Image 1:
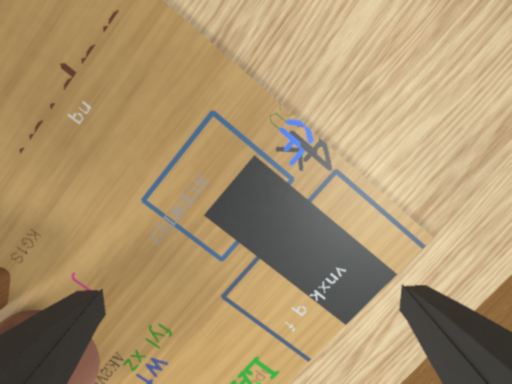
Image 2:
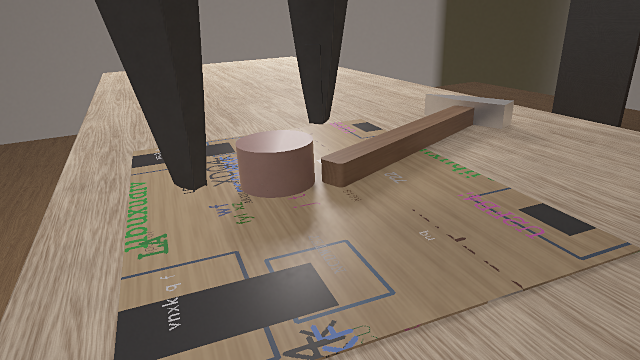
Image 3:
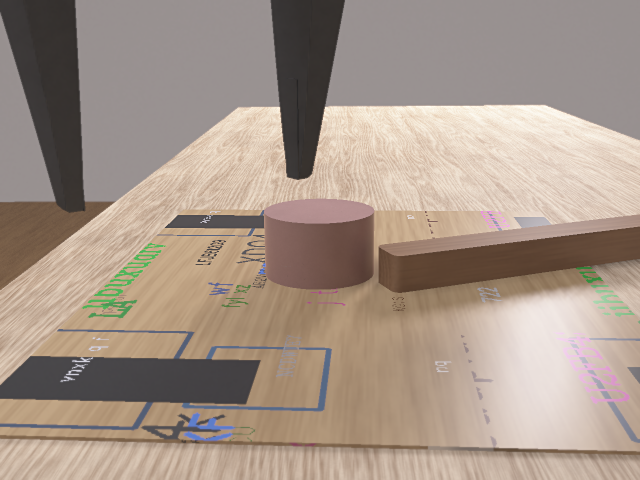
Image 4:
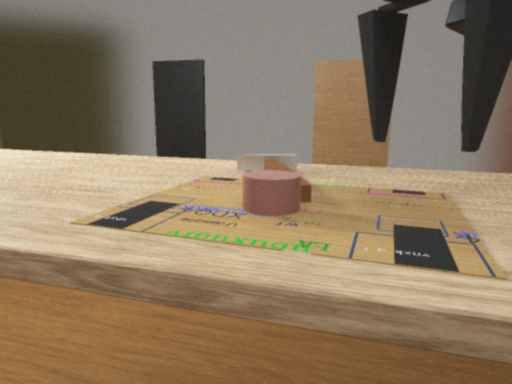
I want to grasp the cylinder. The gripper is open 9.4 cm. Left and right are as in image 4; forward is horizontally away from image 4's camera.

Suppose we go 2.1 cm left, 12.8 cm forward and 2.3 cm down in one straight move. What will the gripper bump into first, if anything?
Nothing
